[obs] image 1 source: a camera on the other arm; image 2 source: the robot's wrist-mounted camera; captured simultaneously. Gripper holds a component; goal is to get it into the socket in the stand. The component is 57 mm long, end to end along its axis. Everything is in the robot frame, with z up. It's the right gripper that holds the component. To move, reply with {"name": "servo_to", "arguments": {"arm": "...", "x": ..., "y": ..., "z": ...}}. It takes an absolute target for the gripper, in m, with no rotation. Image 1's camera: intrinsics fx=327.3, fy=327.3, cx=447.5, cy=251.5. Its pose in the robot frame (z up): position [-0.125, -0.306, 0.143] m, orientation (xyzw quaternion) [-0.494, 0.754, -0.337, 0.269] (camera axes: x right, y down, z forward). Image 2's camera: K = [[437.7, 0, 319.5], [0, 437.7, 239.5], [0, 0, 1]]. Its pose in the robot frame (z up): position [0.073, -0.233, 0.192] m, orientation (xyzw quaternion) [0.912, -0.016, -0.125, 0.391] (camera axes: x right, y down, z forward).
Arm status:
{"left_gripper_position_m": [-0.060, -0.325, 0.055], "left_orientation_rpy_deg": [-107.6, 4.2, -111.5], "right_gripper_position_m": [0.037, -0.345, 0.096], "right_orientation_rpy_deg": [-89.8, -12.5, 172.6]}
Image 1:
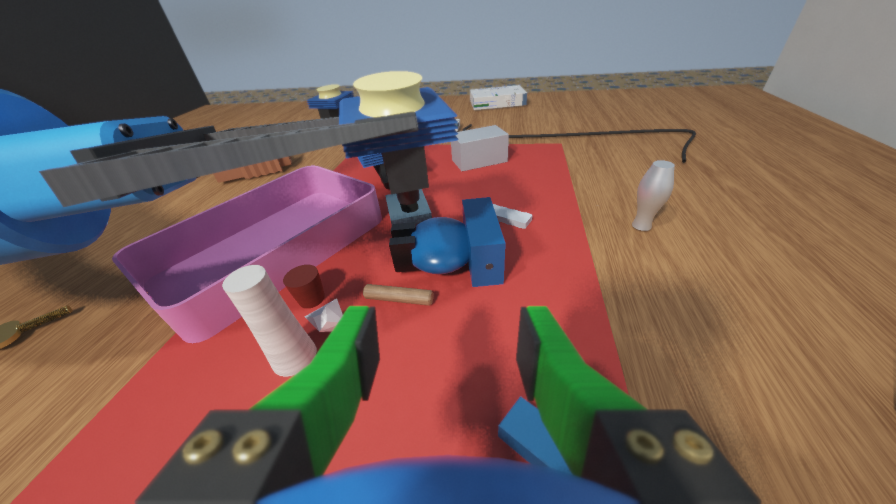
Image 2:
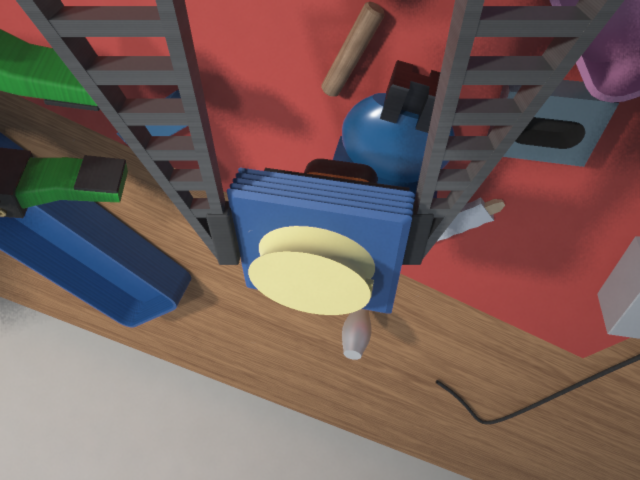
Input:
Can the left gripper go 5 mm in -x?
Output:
{"name": "servo_to", "arguments": {"arm": "left", "x": -0.065, "y": -0.325, "z": 0.055}}

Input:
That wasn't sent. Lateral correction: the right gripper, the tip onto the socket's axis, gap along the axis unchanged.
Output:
{"name": "servo_to", "arguments": {"arm": "right", "x": 0.122, "y": -0.362, "z": 0.096}}
